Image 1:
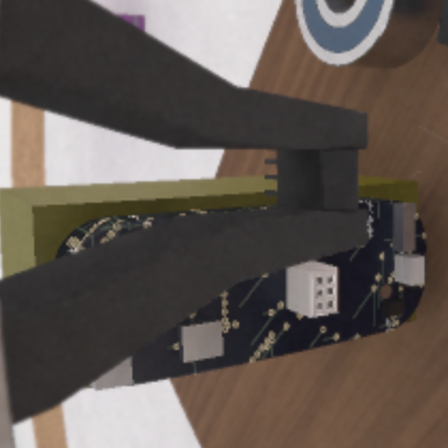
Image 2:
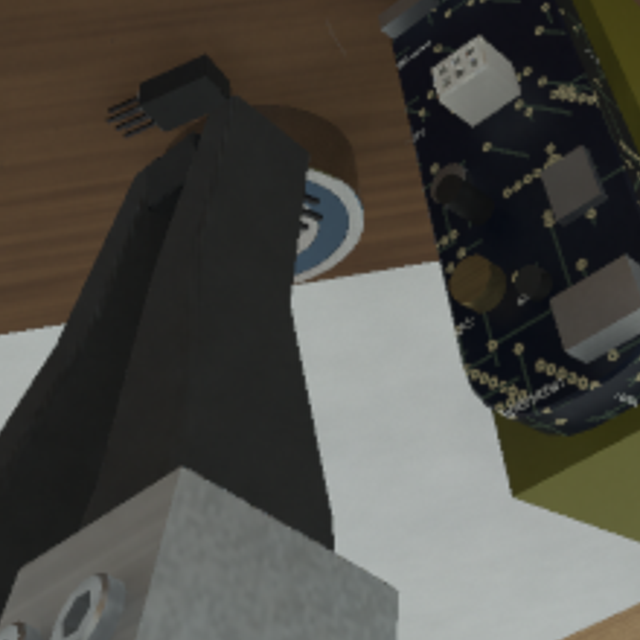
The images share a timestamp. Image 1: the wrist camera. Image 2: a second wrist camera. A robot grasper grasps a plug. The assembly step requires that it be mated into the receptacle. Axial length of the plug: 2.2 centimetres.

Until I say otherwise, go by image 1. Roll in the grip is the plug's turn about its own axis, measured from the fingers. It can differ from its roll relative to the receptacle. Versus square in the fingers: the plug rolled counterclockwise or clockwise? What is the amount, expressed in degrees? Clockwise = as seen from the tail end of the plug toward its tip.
0 degrees
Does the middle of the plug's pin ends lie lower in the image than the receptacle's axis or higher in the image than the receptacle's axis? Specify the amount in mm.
Higher, 18 mm
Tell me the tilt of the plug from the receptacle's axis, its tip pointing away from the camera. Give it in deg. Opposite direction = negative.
7
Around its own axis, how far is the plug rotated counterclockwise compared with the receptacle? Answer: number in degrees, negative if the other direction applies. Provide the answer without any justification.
-1
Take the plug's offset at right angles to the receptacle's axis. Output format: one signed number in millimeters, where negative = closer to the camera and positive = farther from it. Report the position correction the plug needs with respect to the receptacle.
23
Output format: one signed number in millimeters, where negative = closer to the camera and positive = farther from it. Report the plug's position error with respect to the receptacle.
-23
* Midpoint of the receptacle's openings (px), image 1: (325, 292)
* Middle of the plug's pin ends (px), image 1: (273, 176)
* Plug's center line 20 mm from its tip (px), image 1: (332, 179)
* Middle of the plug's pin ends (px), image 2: (305, 219)
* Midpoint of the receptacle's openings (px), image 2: (457, 66)
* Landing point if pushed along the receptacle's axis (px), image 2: (348, 242)
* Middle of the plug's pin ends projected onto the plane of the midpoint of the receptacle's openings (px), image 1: (248, 173)
